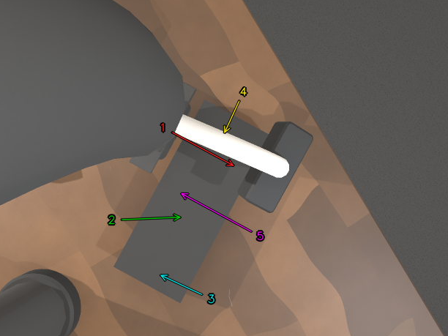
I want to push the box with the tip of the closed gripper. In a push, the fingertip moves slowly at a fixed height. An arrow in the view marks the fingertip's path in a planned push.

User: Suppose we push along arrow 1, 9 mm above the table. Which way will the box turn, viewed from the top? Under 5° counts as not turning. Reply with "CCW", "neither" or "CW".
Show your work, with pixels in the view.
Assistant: The push goes from [172, 132] to [233, 165].
In the view, it goes mostly right.
The center of mass is at [193, 199].
The push's line passes above the center of mass.
Pushing right, above the center of mass, turns it clockwise.
Answer: CW
